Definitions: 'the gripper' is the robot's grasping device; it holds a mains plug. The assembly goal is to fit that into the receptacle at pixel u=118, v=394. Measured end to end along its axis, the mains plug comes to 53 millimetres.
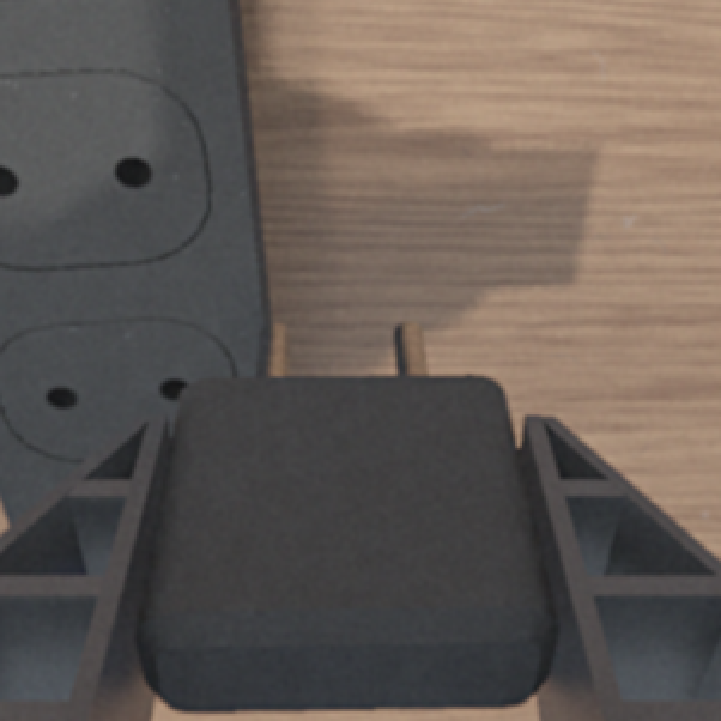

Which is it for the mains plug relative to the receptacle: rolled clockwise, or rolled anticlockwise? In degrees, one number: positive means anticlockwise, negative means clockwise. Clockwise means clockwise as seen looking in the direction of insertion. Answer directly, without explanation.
-2
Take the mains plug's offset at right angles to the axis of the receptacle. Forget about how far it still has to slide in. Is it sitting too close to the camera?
Yes
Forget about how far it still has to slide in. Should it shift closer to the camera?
No
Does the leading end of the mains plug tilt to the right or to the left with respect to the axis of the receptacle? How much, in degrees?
3° right
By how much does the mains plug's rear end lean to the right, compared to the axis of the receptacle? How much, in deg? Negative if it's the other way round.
-3
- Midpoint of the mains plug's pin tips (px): (341, 332)
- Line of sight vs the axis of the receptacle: 45°
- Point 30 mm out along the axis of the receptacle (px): (92, 541)
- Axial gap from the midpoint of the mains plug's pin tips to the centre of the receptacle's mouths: 16 mm
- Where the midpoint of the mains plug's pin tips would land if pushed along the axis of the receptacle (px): (334, 267)
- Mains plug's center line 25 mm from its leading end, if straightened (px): (354, 466)
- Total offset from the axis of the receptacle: 45 mm
